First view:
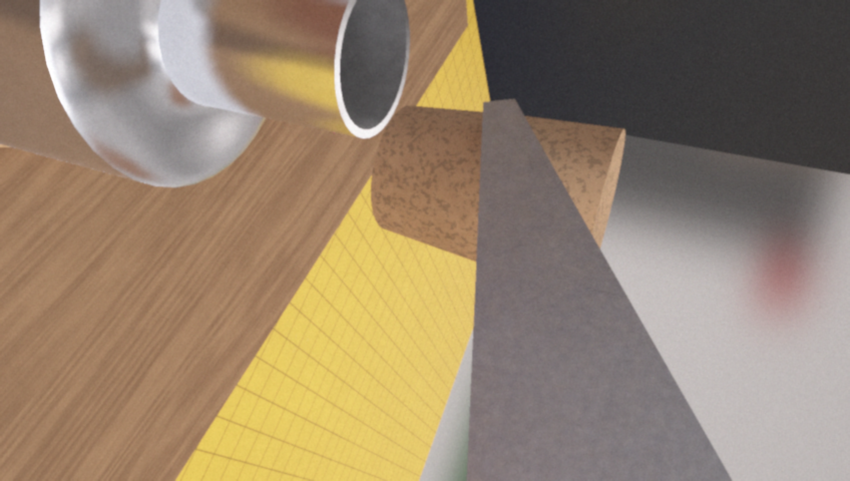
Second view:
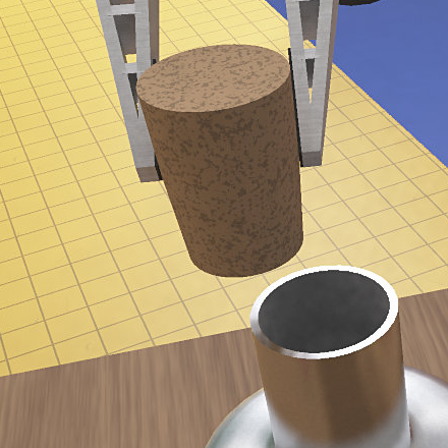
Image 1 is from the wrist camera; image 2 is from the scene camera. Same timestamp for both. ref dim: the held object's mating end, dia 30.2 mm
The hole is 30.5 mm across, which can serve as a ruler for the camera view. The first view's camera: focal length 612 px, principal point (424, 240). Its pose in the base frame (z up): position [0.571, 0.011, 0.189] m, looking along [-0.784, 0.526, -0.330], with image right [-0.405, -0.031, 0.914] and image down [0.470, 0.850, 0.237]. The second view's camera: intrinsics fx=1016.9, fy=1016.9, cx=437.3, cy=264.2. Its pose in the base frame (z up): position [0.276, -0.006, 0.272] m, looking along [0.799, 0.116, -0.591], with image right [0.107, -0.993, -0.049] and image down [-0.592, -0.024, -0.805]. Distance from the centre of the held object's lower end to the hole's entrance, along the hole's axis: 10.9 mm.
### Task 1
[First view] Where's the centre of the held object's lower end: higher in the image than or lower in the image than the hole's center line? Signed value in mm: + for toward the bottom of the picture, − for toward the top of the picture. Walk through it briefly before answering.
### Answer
Leading end at (400, 168), hole at (376, 59)
Gap along the axis ≈ 10.9 mm
Pushed straight in, it lands at (355, 158)
Its miss has a component of 102.0 px toward the bottom of the picture
Scale that way ≈ 4.7 px/mm
Offset = 102.0 / 4.7 = 21.7 mm
Answer: 21.7
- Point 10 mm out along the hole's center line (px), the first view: (418, 65)
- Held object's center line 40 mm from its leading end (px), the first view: (589, 210)
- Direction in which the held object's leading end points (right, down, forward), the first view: [-0.91, -0.24, 0.33]
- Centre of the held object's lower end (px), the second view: (246, 243)
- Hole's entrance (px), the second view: (324, 309)
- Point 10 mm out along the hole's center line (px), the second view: (319, 274)
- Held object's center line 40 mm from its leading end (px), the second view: (216, 88)
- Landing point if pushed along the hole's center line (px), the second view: (253, 280)
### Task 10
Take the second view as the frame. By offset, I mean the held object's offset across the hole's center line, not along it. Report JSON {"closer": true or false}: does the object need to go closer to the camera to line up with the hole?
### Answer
{"closer": true}
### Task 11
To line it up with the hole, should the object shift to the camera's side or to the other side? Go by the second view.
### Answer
the camera's side
